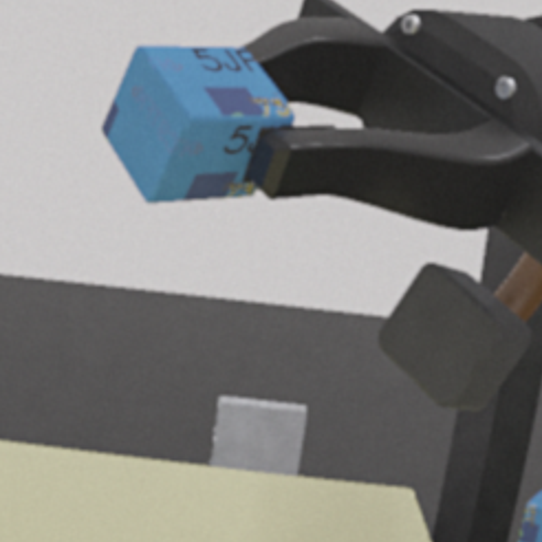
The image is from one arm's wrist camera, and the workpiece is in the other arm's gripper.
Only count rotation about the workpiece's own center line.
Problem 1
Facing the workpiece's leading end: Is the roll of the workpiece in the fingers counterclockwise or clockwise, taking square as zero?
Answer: Clockwise
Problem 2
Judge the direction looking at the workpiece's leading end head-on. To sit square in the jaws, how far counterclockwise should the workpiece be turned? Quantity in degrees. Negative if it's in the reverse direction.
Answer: 12
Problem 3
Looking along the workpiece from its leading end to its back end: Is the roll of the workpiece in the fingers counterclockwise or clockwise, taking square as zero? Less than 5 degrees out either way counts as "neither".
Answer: Clockwise
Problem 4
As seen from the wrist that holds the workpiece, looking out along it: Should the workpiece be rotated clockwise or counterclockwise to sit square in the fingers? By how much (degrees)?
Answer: Clockwise, 12 degrees
